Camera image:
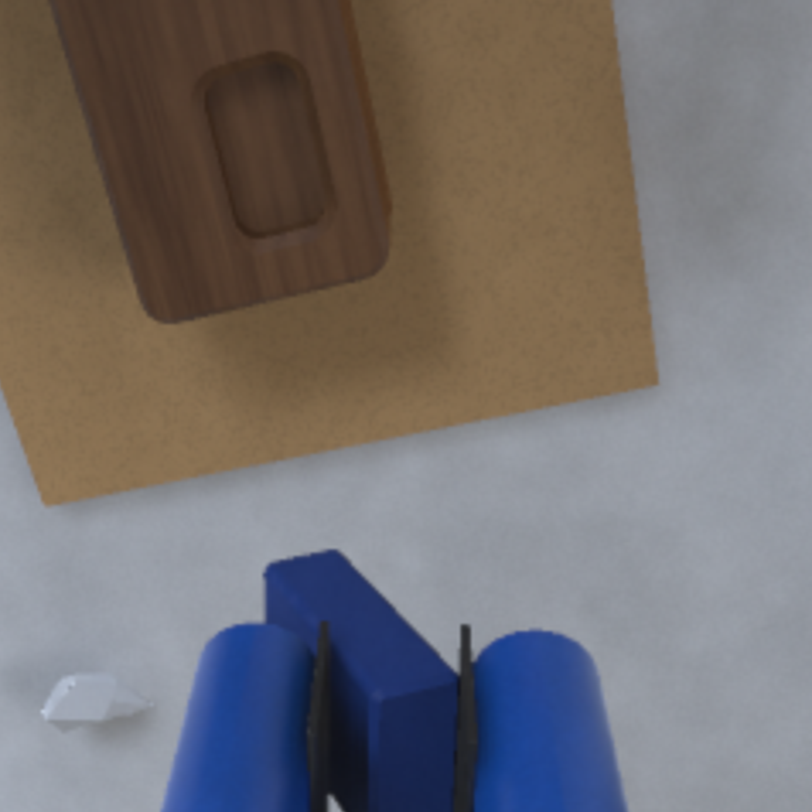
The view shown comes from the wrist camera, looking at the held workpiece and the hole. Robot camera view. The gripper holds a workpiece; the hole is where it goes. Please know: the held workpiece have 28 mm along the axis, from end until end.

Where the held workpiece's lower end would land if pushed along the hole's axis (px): (334, 385)

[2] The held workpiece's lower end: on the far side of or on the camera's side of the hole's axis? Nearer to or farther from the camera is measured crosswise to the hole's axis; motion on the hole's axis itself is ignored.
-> Far side

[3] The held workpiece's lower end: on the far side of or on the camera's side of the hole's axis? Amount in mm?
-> Far side, 32 mm
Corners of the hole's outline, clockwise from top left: (196, 85), (292, 57), (330, 224), (238, 247)
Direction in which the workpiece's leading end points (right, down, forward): [-0.29, -0.45, 0.85]

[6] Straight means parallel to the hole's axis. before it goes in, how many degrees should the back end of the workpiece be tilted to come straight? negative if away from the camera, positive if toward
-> -7.5°

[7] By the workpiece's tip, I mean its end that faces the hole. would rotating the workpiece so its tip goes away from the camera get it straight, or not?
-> no

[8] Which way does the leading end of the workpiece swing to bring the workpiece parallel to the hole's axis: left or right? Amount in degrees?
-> Right, 25.5 degrees

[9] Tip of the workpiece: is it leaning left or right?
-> Left.
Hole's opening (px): (264, 156)
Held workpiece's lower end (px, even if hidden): (301, 628)

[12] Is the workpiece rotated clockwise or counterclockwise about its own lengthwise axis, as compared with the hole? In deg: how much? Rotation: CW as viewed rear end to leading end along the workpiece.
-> Clockwise, 12.5 degrees

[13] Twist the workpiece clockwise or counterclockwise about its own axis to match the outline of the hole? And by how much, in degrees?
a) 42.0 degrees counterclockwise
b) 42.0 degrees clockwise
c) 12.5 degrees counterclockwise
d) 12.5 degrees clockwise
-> c

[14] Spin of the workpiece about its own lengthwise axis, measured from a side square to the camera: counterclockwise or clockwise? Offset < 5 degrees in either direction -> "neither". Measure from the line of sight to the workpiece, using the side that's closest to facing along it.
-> Clockwise
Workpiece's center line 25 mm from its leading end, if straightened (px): (283, 767)
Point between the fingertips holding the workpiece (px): (392, 720)
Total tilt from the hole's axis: 26.5 degrees
